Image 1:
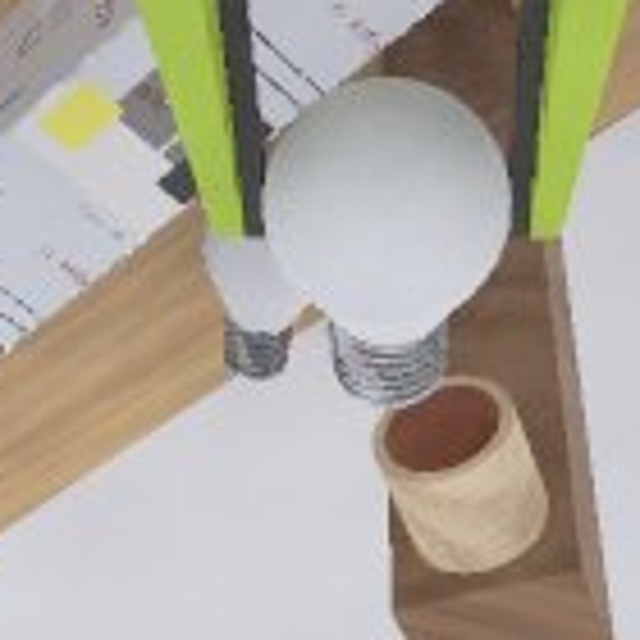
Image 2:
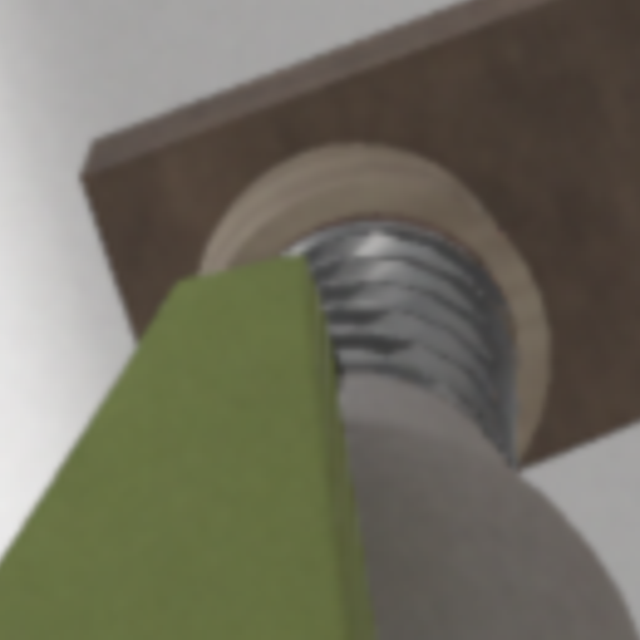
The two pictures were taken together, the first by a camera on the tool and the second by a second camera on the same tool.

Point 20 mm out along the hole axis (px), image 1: [383, 289]
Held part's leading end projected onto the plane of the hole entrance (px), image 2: [363, 302]
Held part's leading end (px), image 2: [379, 343]
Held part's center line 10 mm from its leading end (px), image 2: [358, 487]
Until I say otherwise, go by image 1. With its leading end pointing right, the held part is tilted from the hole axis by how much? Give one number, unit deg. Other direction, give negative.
-13
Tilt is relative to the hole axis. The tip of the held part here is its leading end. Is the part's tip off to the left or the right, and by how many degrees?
The left, 13°
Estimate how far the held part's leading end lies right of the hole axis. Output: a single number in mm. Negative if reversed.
-2.4
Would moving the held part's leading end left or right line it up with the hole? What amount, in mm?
Right, 2.4 mm
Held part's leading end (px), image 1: [389, 364]
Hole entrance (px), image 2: [374, 361]
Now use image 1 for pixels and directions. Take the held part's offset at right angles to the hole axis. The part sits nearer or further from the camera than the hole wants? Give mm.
Further, 1.1 mm.
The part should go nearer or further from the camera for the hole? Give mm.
Nearer, 1.1 mm.
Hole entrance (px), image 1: [441, 427]
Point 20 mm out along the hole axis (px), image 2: [409, 463]
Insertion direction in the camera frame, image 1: [0.30, 0.66, 0.69]
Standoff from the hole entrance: 10.0 mm
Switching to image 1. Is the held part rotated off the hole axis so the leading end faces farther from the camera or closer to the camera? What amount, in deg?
Farther, 19°
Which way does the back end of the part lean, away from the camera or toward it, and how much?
Toward the camera, 19 degrees.
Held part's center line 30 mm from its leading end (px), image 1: [386, 173]
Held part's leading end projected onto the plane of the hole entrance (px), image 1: [418, 430]
